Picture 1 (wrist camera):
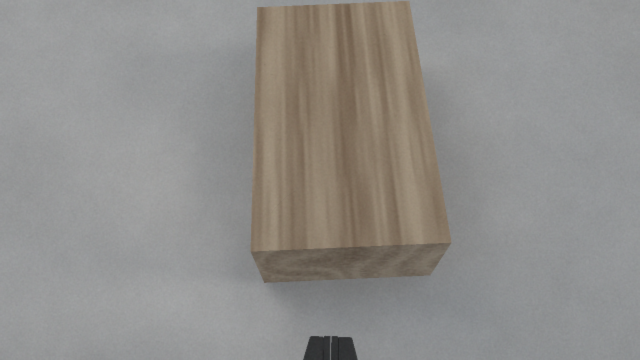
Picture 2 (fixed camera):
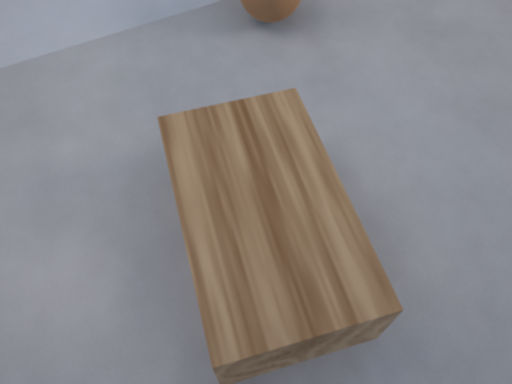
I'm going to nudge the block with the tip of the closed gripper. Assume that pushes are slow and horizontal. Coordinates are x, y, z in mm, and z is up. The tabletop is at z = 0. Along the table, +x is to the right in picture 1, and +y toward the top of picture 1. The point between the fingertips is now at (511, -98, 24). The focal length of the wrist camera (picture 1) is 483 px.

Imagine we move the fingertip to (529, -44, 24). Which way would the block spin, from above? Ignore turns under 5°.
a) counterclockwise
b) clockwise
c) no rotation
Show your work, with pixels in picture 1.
The push goes from (330, 342) to (378, 189).
In picture 1, it goes mostly up.
The center of mass is at (339, 135). Projected to the push's height, it's at (340, 127).
The push's line passes right of the center of mass.
Pushing up, right of the center of mass, turns it counterclockwise.
Answer: a
